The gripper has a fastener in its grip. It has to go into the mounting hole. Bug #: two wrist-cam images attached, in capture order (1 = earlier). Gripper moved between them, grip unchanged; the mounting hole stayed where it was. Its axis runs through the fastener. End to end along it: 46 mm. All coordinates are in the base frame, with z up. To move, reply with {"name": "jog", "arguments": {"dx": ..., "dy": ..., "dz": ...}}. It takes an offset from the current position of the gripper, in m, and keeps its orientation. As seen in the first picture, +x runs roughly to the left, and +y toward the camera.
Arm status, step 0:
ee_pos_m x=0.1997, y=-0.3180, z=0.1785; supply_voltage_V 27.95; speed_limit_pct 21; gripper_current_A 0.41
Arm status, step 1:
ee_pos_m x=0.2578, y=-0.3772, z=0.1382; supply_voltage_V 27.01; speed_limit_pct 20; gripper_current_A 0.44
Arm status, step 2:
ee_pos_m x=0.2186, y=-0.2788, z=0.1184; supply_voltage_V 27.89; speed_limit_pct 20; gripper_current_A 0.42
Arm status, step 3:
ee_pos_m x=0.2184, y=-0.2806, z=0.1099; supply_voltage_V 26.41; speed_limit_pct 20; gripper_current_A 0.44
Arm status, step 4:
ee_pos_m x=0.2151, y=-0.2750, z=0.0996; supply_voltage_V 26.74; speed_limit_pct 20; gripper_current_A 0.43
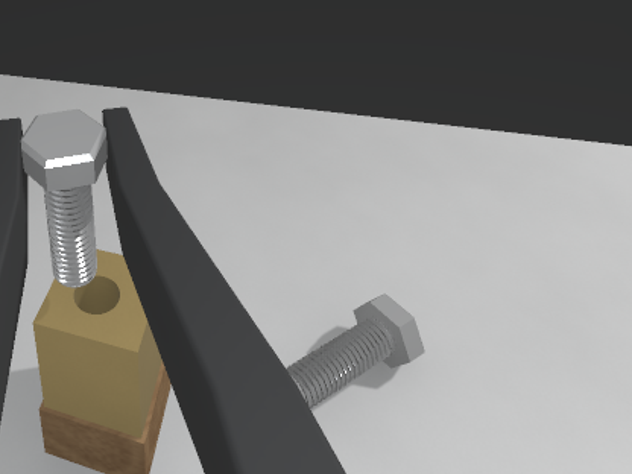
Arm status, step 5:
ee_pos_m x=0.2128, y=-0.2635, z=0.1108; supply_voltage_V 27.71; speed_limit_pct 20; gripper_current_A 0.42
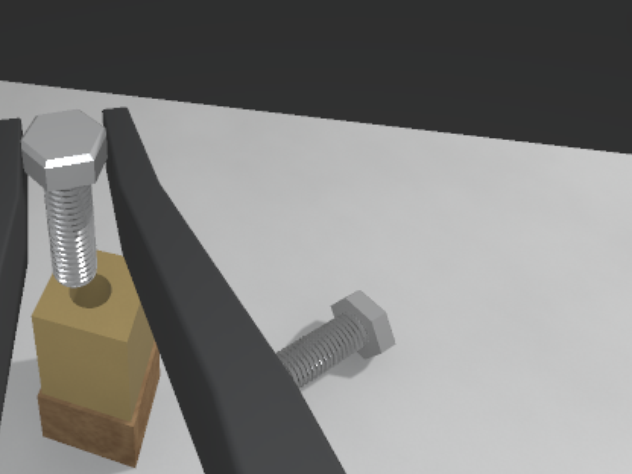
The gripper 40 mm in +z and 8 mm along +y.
{"name": "jog", "arguments": {"dx": 0.0000, "dy": 0.0080, "dz": 0.0400}}
